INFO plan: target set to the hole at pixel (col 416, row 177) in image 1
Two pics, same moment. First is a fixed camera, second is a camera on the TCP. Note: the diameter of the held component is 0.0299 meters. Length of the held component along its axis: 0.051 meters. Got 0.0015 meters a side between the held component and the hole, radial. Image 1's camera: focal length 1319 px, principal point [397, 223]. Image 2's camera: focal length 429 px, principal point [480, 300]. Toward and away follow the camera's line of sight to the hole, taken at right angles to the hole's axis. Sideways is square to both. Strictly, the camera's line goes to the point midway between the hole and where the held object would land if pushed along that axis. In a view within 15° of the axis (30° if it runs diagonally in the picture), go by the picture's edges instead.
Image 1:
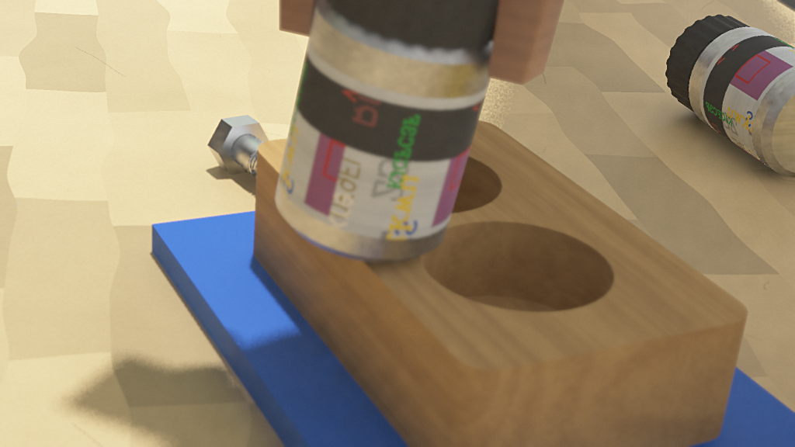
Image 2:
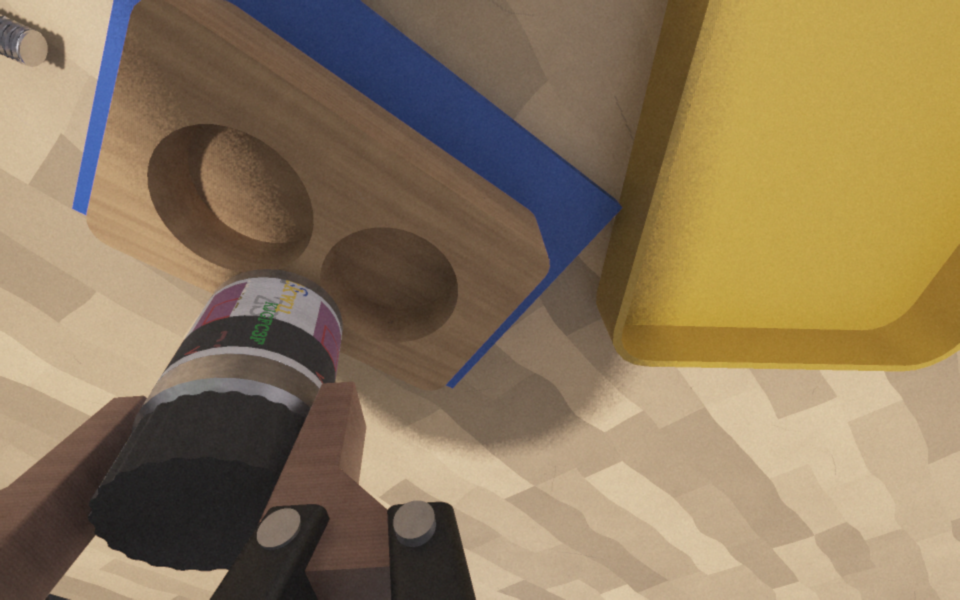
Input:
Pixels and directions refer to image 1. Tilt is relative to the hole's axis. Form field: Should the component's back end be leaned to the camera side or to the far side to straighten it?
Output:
The back end should be leaned 3° to the far side.
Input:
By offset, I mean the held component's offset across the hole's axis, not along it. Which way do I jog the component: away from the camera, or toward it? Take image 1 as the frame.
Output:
away
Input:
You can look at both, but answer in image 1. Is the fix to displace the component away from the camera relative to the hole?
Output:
Yes
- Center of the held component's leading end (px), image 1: [358, 222]
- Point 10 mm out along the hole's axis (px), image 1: [421, 128]
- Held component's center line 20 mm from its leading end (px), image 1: [384, 118]
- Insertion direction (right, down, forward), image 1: [-0.08, 0.90, 0.43]
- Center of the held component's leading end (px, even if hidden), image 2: [279, 319]
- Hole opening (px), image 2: [233, 206]
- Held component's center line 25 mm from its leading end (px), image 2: [252, 392]
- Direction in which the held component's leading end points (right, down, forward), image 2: [-0.18, -0.54, 0.82]
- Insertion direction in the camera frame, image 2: [-0.03, -0.57, 0.82]
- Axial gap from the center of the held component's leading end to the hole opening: 2.2 mm
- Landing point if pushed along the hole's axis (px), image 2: [282, 313]
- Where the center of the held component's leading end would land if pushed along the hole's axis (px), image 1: [357, 233]
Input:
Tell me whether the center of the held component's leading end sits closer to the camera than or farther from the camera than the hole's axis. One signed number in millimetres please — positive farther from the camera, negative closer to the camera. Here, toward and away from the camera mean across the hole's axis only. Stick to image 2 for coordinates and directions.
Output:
18.0
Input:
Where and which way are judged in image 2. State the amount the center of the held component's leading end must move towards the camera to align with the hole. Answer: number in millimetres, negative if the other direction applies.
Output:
18.0
